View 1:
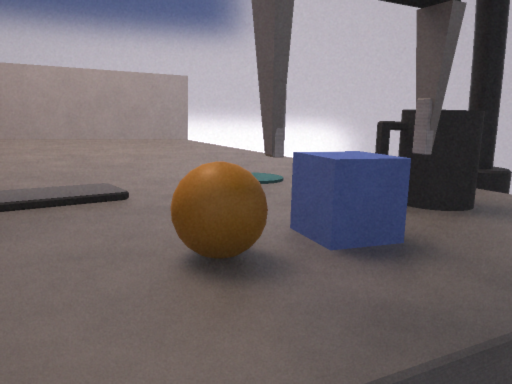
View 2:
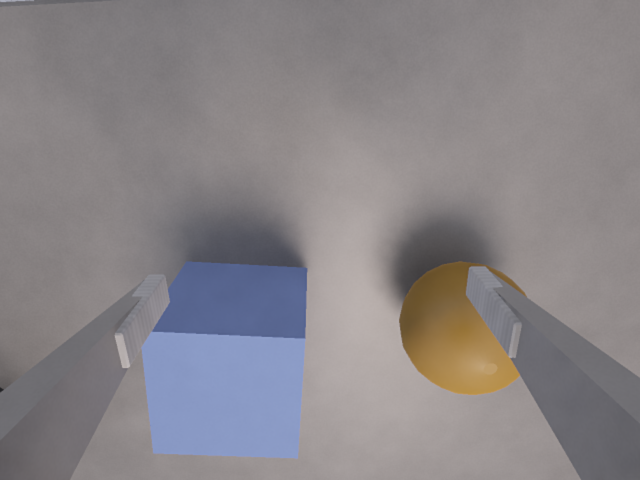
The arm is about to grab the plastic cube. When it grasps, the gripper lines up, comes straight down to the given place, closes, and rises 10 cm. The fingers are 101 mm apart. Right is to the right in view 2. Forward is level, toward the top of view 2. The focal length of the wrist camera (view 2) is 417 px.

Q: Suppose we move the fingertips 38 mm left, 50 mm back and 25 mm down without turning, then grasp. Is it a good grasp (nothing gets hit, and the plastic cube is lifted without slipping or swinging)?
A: Yes.

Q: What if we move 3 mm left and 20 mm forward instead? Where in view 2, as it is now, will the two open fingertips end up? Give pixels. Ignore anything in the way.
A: [151, 233] and [466, 225]

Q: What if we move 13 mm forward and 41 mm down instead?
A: [195, 213] and [437, 207]
